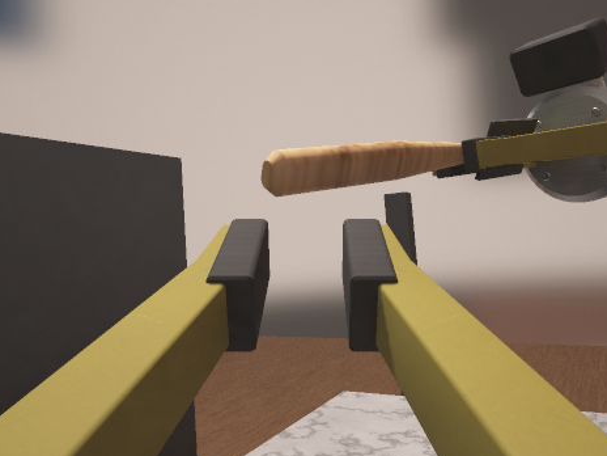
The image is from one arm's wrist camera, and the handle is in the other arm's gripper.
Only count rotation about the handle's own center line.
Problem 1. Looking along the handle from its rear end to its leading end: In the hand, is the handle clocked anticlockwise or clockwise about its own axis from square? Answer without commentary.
Anticlockwise
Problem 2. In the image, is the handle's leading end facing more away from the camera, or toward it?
Toward
